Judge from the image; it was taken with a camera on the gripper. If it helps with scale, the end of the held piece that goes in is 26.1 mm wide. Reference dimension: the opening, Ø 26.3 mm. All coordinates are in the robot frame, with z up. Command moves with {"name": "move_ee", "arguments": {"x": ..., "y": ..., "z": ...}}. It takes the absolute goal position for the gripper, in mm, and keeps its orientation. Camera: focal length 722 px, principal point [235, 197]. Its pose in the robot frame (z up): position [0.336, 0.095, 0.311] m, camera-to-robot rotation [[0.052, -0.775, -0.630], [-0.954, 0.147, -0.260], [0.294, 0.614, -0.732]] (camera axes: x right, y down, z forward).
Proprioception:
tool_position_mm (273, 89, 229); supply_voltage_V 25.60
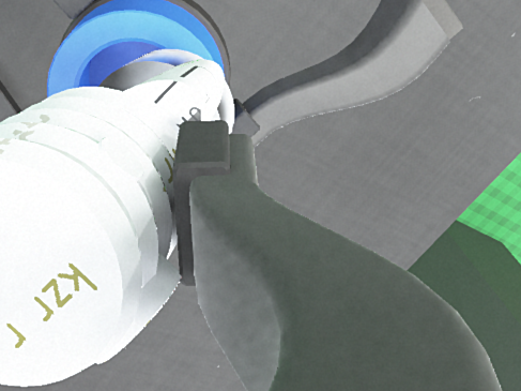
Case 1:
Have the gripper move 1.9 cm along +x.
{"name": "move_ee", "arguments": {"x": 292, "y": 89, "z": 229}}
